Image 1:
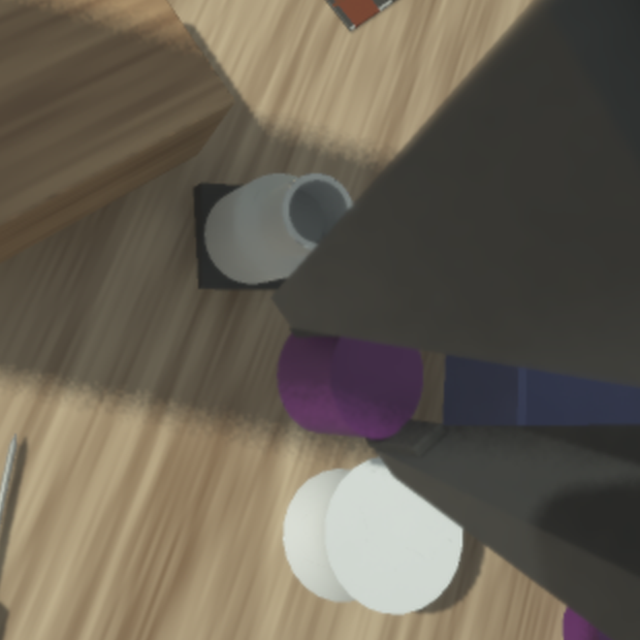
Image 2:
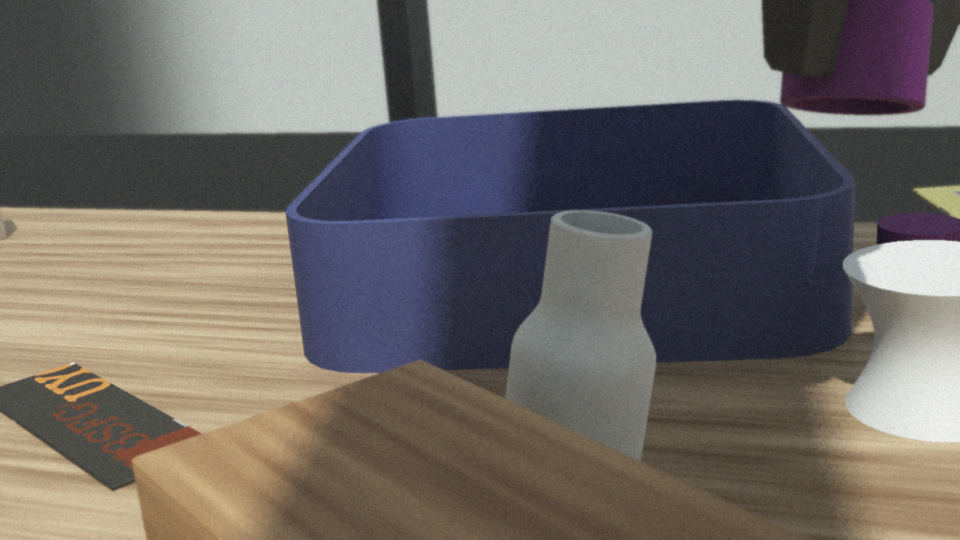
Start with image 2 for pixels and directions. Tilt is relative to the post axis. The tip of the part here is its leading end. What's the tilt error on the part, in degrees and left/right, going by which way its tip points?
5° right

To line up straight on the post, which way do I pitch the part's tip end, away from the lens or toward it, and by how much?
Away from the lens, 15°

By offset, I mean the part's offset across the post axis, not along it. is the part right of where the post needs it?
yes

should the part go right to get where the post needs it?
no
